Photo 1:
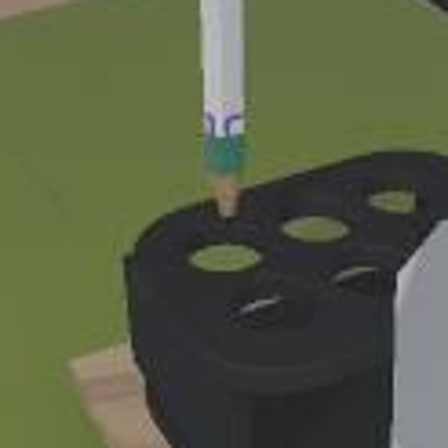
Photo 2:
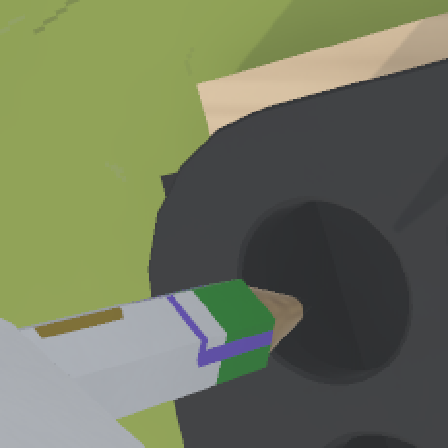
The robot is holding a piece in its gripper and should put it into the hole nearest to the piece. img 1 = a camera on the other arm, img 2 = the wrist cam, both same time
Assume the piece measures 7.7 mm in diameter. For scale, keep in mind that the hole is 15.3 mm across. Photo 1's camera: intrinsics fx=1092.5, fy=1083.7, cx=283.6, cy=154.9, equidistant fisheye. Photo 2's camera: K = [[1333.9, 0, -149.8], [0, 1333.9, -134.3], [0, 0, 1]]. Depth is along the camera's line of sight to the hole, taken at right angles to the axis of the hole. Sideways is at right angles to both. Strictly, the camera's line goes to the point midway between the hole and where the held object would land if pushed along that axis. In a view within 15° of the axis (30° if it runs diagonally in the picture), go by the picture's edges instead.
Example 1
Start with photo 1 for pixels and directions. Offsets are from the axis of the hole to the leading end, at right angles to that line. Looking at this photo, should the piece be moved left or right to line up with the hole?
It should be moved left.
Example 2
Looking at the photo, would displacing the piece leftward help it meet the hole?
Yes
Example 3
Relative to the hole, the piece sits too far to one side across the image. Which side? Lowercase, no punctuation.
right
